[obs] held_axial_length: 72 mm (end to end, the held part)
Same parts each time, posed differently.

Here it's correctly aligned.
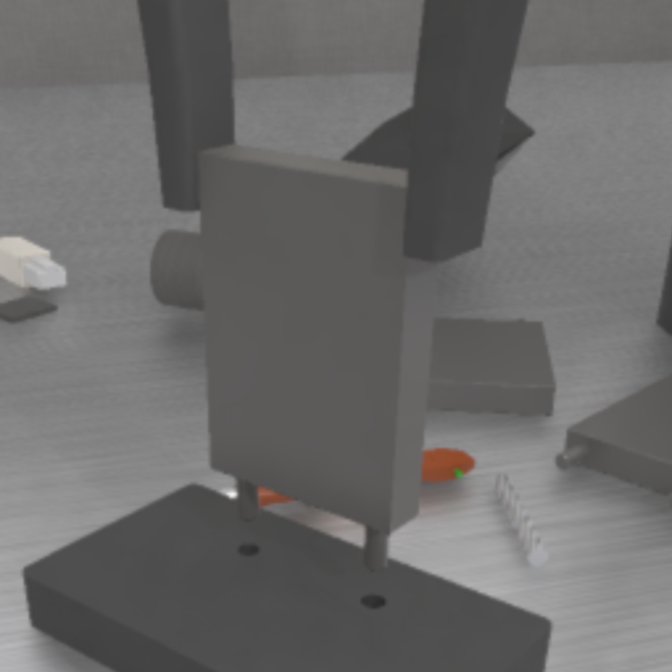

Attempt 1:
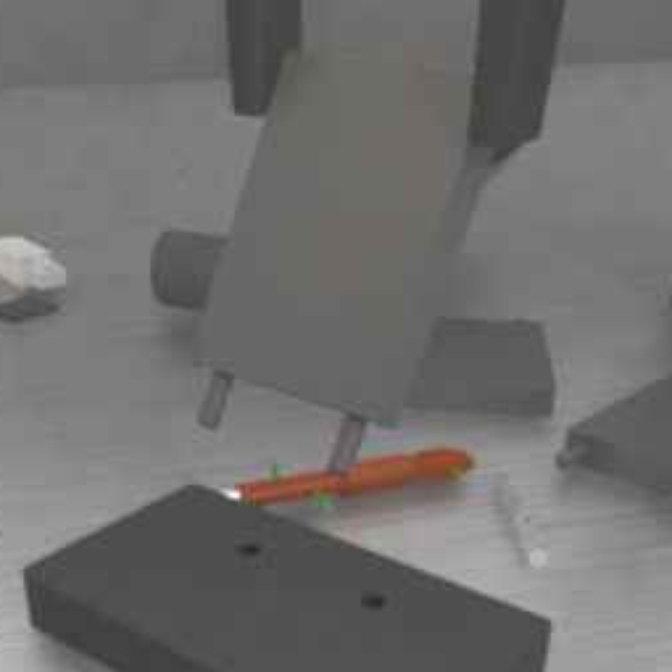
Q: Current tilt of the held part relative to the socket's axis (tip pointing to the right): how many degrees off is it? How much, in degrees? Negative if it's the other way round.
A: -19
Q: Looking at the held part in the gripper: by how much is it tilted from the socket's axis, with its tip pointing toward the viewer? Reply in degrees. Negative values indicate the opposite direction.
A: +23
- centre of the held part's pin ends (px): (269, 449)
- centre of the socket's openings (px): (308, 574)
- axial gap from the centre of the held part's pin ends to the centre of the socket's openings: 28.4 mm

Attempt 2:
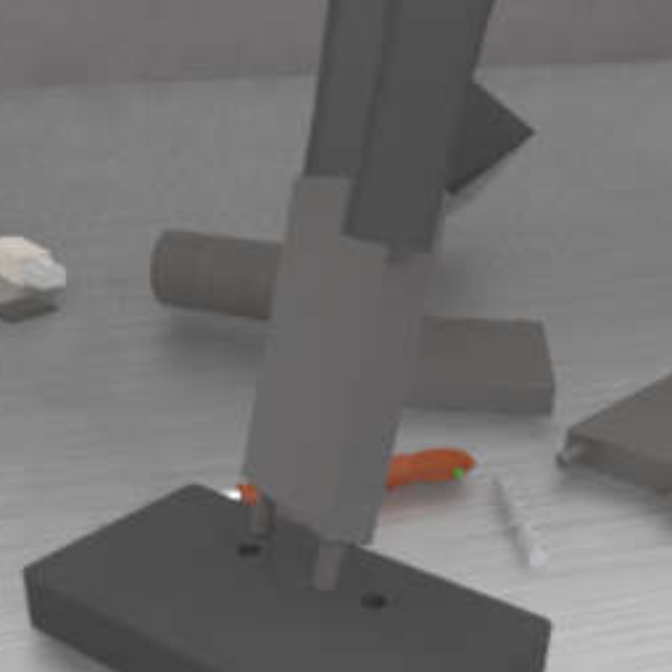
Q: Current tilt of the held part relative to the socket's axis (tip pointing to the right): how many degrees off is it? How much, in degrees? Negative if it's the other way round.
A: -11
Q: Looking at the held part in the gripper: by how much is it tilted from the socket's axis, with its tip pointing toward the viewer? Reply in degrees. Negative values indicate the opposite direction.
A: +14
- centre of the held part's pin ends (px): (290, 560)
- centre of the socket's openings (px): (308, 574)
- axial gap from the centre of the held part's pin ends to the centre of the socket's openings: 5.5 mm

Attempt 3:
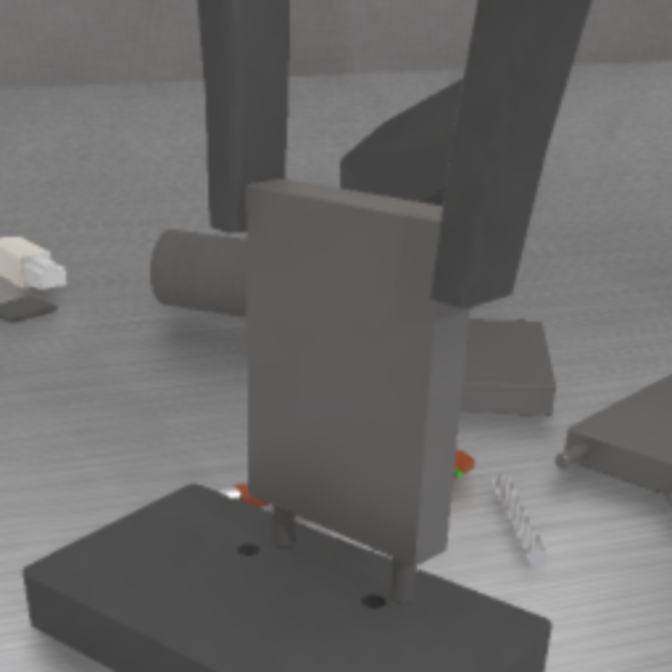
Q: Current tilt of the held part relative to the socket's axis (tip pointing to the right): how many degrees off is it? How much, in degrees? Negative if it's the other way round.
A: 0
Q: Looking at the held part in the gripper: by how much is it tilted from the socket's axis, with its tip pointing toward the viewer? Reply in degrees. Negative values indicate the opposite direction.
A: +2
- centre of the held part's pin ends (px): (340, 570)
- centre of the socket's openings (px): (308, 574)
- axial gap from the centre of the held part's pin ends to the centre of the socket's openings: 2.6 mm

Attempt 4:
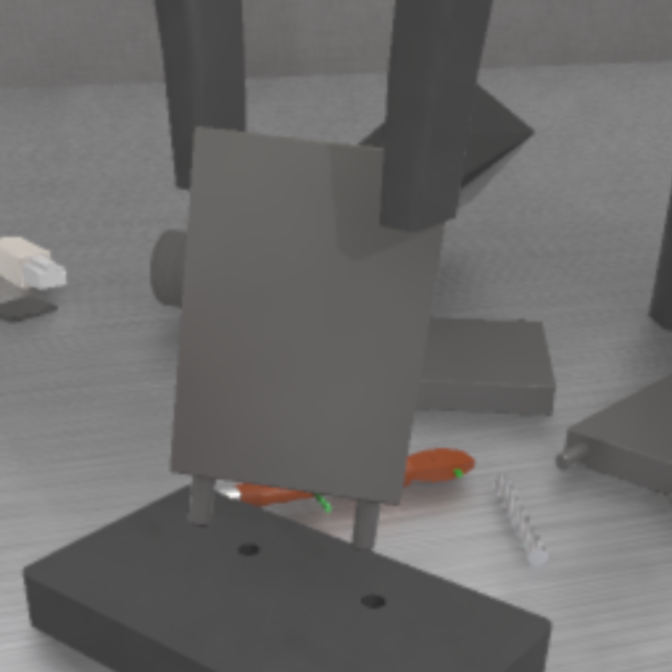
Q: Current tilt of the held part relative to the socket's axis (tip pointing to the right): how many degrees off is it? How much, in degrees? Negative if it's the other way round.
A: -6
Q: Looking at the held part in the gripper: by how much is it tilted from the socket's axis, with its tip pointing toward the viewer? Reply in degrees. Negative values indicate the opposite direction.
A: +11
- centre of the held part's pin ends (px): (280, 535)
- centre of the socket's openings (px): (308, 574)
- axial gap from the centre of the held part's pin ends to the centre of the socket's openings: 11.5 mm

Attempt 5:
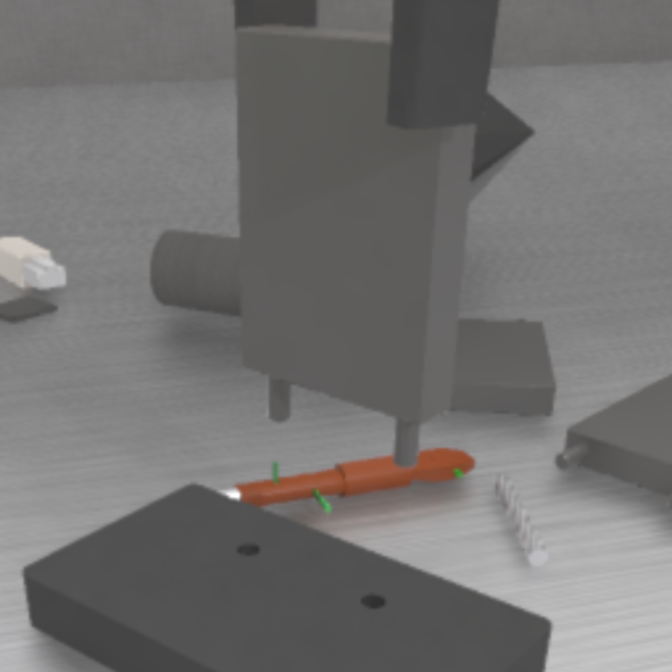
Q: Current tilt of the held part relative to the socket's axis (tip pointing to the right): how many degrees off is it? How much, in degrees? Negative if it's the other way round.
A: 0
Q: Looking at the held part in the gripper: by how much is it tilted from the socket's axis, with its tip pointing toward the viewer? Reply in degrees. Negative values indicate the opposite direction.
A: 0
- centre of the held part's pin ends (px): (339, 440)
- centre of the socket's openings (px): (308, 574)
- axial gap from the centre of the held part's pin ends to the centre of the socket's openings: 26.5 mm

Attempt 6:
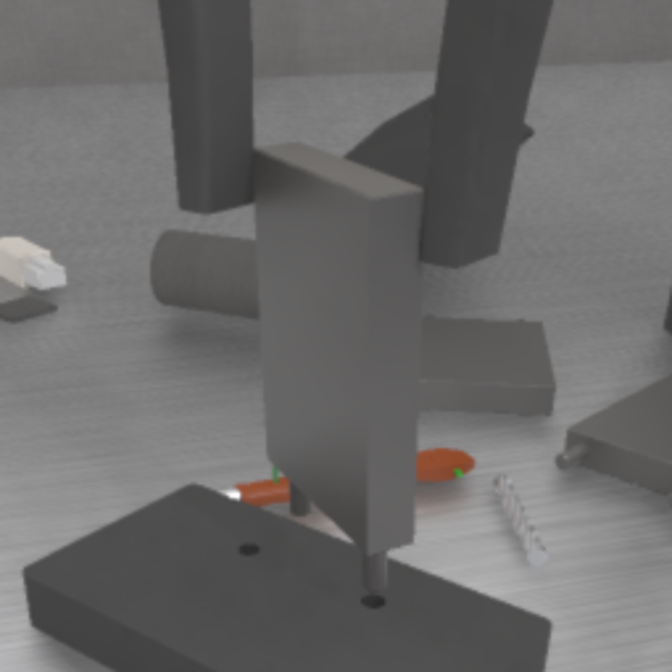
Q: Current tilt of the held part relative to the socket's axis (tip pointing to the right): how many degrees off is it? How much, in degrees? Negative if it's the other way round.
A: +2
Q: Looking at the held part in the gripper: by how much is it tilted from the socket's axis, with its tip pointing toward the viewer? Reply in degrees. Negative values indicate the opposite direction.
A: -1
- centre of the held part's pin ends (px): (335, 547)
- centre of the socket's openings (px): (308, 574)
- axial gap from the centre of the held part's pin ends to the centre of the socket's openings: 8.5 mm

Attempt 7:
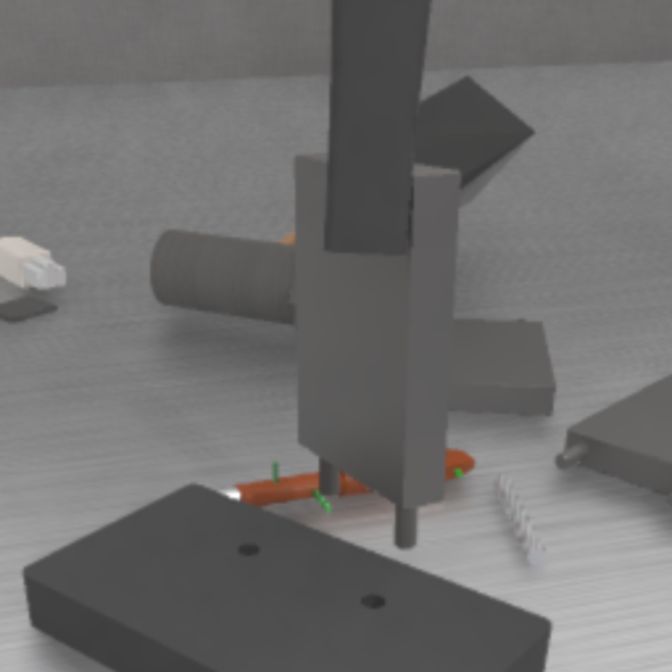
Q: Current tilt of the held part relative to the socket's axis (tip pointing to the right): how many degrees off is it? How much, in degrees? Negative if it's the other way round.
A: +1
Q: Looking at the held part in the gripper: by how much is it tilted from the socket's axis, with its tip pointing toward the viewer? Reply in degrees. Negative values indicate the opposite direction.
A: +5
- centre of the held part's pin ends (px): (365, 518)
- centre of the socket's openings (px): (308, 574)
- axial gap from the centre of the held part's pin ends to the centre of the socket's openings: 4.4 mm
